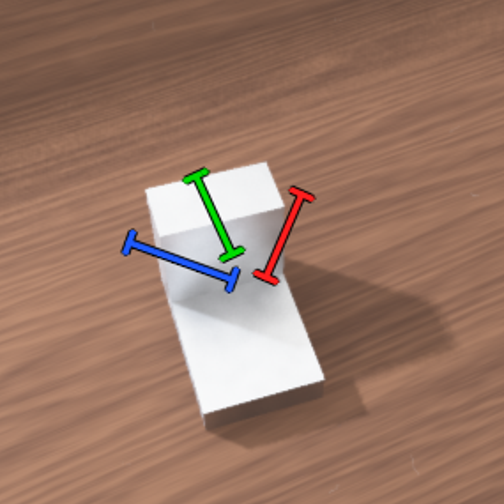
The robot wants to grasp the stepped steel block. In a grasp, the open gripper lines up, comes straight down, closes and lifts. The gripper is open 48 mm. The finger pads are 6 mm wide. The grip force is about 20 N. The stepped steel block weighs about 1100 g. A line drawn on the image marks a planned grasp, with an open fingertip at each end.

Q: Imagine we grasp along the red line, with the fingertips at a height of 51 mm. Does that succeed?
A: No.
